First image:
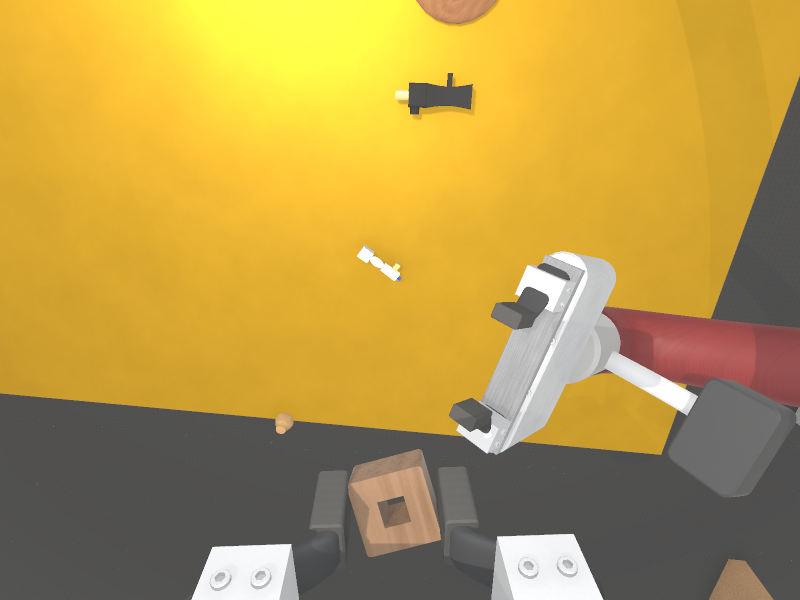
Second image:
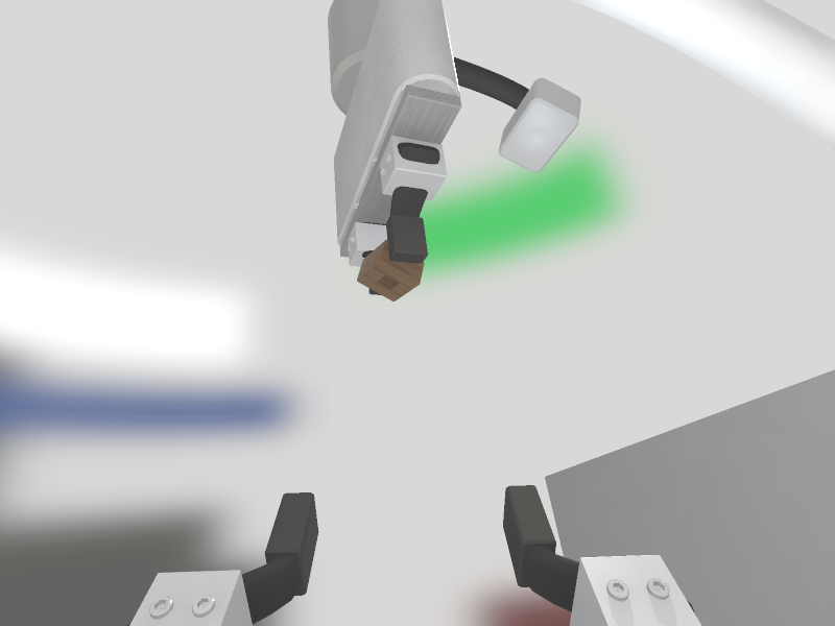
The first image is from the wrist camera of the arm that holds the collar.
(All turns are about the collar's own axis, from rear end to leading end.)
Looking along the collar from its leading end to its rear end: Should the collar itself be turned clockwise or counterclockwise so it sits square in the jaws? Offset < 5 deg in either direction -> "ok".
counterclockwise
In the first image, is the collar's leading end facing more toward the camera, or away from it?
away
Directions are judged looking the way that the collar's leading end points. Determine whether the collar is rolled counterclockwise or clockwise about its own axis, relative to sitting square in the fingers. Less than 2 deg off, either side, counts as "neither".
counterclockwise
